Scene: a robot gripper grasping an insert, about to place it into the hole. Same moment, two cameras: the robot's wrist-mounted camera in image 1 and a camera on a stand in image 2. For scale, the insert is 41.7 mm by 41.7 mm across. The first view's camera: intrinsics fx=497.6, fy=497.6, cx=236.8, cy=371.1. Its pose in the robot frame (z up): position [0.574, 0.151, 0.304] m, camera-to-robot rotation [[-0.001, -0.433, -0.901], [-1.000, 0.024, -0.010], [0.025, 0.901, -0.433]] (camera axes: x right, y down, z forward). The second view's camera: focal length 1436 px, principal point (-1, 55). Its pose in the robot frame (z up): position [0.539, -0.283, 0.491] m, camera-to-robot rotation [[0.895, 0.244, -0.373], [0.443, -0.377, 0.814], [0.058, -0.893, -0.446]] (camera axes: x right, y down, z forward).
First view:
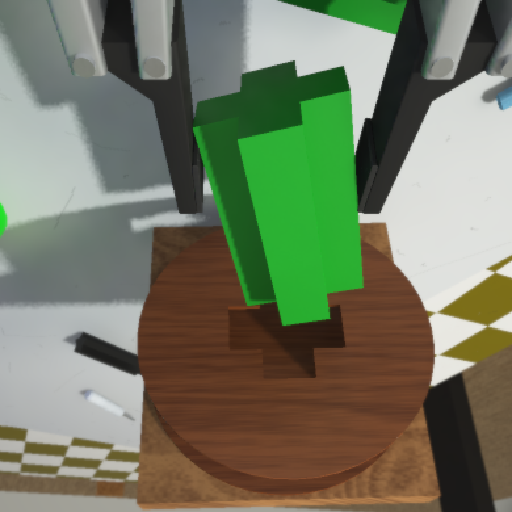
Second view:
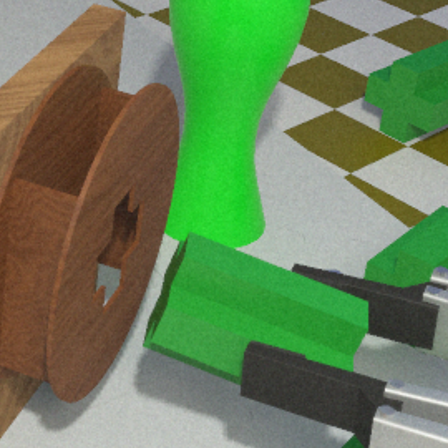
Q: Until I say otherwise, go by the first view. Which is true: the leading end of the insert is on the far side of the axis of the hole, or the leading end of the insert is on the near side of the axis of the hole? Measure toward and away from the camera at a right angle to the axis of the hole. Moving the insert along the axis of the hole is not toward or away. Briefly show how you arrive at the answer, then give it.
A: The first view: leading end at (302, 282), hole at (285, 326)
The second view: leading end at (165, 289), hole at (119, 249)
Let g be the gap along the axis, d the offset away from the first view's camera, and s the offset to the right in the first view
s ≈ 3.3 mm
In the first view it looks 17.1 mm out along the axis: 0.52 g + 0.85 d - 0.01 s = 17.1
In the second view it looks 19.6 mm out along the axis: 0.96 g + 0.1 d - 0.24 s = 19.6
Solving: g = 20.4 mm, d = 7.6 mm
So: far side
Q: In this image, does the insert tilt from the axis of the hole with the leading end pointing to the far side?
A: no
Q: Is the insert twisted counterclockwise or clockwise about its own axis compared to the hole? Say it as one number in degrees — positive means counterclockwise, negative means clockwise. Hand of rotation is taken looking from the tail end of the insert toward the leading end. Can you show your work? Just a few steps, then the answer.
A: Across its leading end, its midline runs from (247, 291) to (360, 272)
Matched to the hole, that would run from (247, 292) to (360, 271)
So it's rolled about 1° clockwise
So: -1
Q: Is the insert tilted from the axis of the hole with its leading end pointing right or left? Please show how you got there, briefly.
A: Leading end at (302, 282)
50 mm back along its center line: (279, 153)
If it were straight, that would be at (323, 175)
The difference has a component of 48.7 px left
At about 3.49 px/mm, that's 48.7 / 3.49 = 14.0 mm
Its tail end leans asin(14.0 / 50) = 16° that way, so its leading end points right
So: right
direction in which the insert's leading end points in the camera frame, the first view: [0.24, 0.62, 0.74]
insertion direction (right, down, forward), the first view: [0.00, 0.43, 0.90]
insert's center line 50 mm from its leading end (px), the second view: (299, 342)
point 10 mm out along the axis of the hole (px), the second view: (145, 257)
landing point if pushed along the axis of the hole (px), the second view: (112, 271)
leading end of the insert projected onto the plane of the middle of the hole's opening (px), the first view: (296, 312)
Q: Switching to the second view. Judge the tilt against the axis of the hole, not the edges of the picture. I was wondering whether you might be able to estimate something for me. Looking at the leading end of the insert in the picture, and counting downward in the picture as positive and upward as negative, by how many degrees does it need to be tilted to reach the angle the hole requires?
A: +4°
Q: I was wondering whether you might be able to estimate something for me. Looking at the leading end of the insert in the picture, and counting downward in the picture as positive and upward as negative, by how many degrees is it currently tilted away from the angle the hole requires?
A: -4°
